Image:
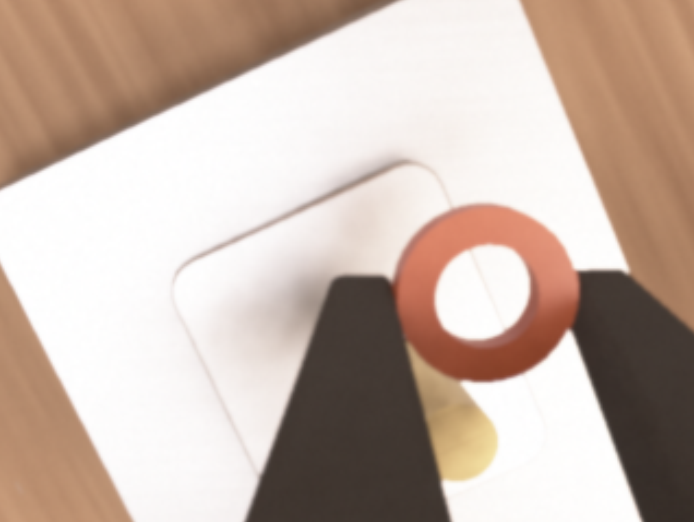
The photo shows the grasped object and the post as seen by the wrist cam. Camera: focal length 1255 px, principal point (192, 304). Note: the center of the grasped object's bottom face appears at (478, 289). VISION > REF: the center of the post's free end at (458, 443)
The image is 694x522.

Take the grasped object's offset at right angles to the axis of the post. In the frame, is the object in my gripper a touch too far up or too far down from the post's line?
up
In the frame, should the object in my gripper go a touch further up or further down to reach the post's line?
down
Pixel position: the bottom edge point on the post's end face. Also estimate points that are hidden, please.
(457, 483)
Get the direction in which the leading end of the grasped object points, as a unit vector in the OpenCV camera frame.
[-0.01, -0.21, 0.98]
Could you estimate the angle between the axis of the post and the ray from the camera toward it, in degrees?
22.1 degrees
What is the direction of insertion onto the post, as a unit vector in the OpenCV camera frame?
[-0.01, -0.21, 0.98]
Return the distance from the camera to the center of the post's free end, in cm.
18.5 cm
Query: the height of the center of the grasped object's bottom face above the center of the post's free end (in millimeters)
10.3 mm
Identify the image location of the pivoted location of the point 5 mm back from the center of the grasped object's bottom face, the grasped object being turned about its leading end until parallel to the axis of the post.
(487, 296)
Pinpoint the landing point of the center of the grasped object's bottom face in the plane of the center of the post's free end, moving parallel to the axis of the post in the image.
(460, 274)
